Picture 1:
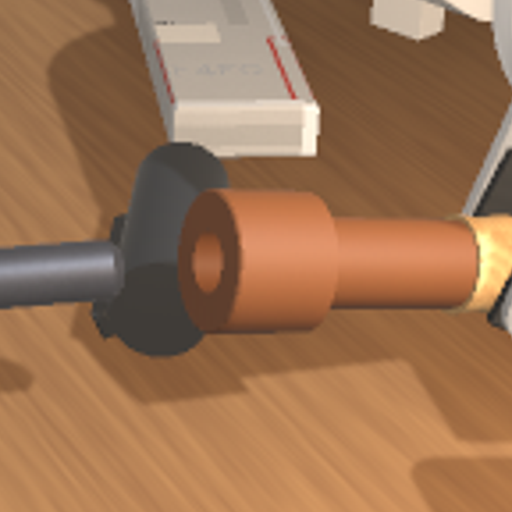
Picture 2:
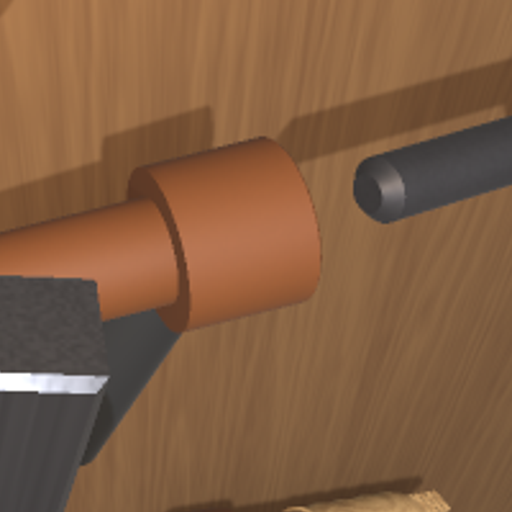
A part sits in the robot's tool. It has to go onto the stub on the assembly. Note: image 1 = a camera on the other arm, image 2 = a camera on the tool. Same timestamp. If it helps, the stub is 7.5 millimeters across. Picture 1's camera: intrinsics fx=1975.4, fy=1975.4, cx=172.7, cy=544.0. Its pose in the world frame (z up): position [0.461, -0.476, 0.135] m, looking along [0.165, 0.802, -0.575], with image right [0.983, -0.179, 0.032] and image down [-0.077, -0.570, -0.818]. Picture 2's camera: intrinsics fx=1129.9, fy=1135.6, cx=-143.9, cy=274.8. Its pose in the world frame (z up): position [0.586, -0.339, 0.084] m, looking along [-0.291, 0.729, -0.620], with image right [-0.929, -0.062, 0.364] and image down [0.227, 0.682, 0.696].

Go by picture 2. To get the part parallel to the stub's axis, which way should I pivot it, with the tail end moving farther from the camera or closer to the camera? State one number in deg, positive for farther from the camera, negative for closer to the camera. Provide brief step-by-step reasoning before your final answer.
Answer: Leading end at (281, 219)
20 mm back along its center line: (98, 265)
If it were straight, that would be at (115, 269)
The difference has a component of 20.6 px farther from the camera
At about 4.46 px/mm, that's 20.6 / 4.46 = 4.6 mm
Its tail end leans asin(4.6 / 20) = 13° that way, so its leading end points closer to the camera
So: -13
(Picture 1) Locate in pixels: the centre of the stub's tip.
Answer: (121, 268)
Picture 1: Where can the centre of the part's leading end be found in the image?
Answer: (207, 261)
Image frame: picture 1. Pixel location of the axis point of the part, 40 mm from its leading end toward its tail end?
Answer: (476, 264)
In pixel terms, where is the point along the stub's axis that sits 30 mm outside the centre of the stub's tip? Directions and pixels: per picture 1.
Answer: (352, 249)
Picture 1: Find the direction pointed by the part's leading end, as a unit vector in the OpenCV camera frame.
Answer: [-0.90, 0.05, -0.43]
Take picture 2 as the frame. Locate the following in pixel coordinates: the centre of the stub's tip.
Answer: (367, 193)
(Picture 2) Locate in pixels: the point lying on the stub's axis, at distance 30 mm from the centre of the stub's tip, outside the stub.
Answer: (124, 266)
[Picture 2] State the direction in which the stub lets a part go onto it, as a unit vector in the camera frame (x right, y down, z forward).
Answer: [0.93, -0.26, 0.25]
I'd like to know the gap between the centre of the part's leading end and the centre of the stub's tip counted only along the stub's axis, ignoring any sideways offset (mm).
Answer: 11.0 mm
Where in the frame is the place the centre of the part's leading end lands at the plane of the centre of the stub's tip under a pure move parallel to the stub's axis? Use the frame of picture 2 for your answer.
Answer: (367, 193)
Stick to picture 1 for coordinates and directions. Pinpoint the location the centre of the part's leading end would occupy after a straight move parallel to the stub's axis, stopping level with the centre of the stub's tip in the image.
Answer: (121, 268)
